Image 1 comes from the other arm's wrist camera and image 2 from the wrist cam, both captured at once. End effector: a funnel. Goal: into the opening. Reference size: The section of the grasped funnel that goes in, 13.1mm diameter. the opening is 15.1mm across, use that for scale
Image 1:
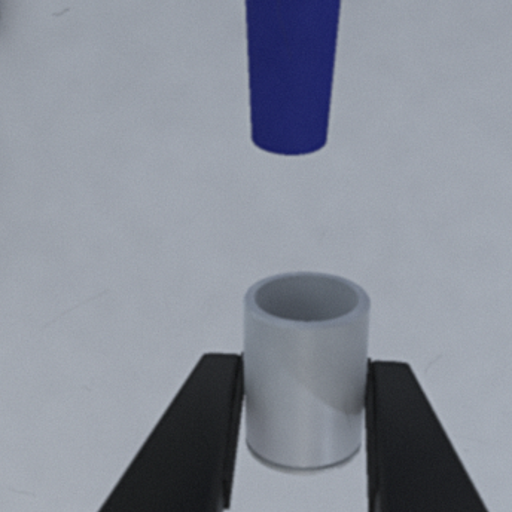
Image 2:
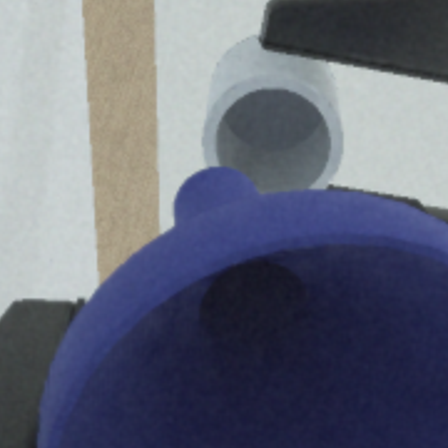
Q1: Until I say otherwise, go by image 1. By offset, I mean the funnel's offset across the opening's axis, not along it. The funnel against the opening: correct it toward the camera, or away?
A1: toward the camera
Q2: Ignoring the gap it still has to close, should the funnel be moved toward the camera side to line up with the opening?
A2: Yes
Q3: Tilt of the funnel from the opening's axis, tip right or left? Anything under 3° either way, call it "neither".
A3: neither
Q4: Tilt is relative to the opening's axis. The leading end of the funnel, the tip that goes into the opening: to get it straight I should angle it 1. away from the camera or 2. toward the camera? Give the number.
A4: 2
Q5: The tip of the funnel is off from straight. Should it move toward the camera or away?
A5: toward
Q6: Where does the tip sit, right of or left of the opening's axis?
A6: Left
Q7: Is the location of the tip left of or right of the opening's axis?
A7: Left
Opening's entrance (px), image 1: (306, 297)
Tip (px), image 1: (289, 138)
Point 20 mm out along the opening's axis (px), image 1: (309, 161)
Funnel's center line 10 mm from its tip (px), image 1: (291, 66)
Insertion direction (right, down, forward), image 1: [-0.02, 0.84, 0.54]
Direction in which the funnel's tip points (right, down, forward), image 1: [-0.04, 0.75, 0.66]
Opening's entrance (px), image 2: (273, 144)
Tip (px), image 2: (217, 208)
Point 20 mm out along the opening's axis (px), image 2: (272, 192)
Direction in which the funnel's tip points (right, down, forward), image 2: [-0.18, -0.41, 0.89]
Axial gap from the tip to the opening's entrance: 21.1 mm
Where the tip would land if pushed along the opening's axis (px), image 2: (222, 156)
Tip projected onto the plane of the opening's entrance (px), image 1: (288, 278)
